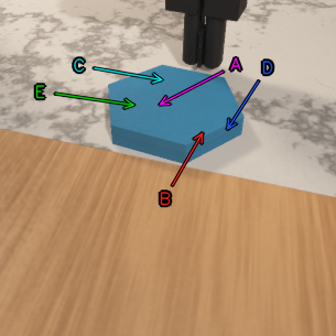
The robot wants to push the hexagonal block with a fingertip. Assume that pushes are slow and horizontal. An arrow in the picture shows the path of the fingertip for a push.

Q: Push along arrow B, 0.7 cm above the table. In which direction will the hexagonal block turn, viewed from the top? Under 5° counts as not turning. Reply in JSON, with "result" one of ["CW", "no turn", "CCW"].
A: {"result": "CCW"}
